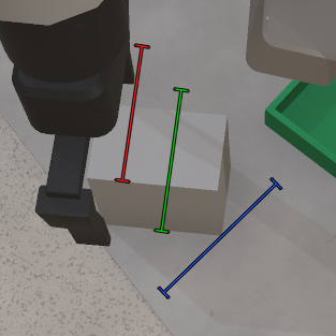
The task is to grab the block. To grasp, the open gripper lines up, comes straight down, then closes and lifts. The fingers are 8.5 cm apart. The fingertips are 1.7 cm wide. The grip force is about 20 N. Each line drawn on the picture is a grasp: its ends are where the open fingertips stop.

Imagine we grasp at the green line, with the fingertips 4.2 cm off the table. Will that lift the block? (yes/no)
yes
